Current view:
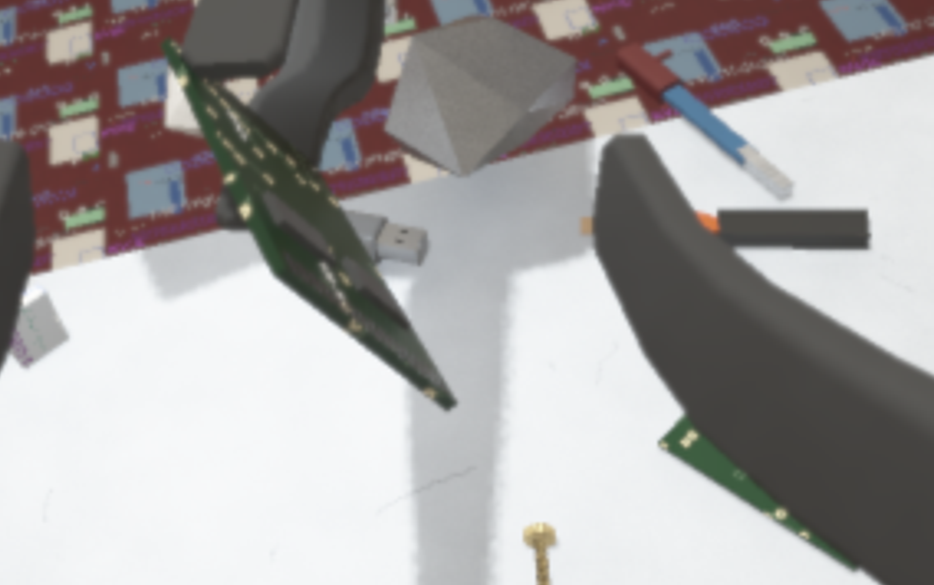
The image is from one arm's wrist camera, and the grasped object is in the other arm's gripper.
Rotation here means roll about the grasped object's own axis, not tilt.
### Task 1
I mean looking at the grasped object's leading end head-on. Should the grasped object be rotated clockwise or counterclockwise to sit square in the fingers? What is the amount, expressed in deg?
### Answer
Clockwise, 31.7°

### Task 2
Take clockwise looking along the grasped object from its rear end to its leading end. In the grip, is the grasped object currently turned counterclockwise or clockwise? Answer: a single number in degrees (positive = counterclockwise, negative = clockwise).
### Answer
-31.7

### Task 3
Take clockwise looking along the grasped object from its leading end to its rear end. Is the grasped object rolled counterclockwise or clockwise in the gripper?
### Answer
Counterclockwise
